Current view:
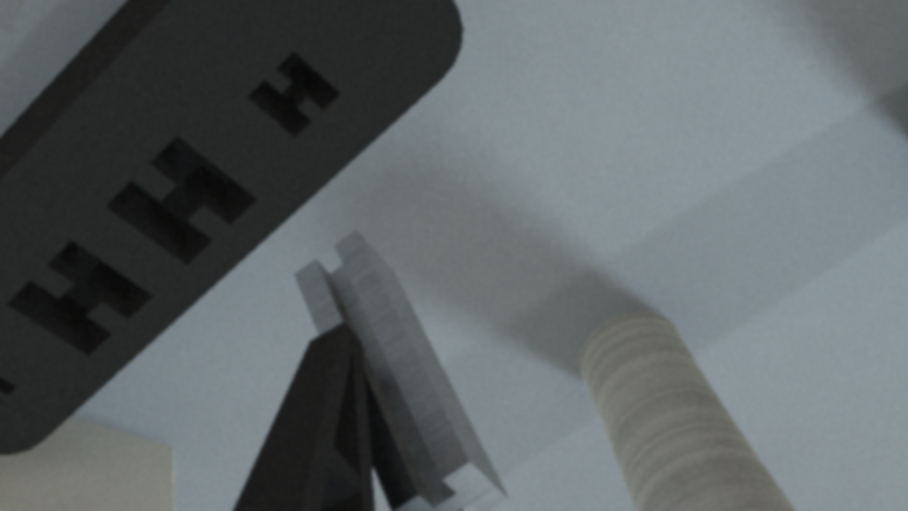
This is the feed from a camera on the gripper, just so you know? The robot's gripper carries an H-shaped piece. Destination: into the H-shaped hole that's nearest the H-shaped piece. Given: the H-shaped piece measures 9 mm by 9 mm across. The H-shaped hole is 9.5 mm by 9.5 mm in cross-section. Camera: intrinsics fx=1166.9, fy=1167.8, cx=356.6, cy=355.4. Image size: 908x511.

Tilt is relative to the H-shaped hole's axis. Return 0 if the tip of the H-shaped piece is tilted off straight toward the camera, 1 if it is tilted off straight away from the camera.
0

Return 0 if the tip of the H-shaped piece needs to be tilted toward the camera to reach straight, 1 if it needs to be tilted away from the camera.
1

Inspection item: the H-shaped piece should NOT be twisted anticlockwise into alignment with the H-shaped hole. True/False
False

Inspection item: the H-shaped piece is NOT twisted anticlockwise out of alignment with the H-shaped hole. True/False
True

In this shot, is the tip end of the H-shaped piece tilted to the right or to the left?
It's tilted to the left.

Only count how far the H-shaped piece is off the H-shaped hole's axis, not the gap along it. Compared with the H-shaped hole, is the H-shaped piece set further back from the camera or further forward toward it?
Further back

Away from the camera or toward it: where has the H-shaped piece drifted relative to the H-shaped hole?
Away from it

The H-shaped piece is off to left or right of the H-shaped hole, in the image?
Right

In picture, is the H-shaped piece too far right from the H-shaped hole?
Yes
